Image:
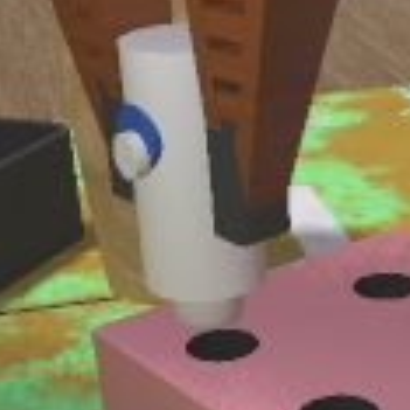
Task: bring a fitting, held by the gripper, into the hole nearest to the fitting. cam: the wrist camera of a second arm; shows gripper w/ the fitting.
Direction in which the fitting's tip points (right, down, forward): [0.02, 0.87, 0.49]
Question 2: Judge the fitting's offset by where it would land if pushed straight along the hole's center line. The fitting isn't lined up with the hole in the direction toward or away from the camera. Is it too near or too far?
Too far
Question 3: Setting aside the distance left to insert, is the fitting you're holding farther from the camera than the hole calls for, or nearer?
Farther
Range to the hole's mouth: 20.0 cm
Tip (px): [209, 316]
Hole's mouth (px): [222, 344]
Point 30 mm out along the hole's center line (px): [205, 161]
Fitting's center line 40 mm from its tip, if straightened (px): [186, 62]
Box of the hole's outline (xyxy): [185, 328, 259, 361]
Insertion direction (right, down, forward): [0.02, 0.87, 0.49]
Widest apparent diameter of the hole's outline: 74 px
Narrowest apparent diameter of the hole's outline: 32 px
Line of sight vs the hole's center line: 63.9°
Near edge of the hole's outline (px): [223, 361]
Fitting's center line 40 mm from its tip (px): [186, 62]
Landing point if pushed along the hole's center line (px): [211, 337]
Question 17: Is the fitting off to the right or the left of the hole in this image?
The left
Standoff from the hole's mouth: 4 mm
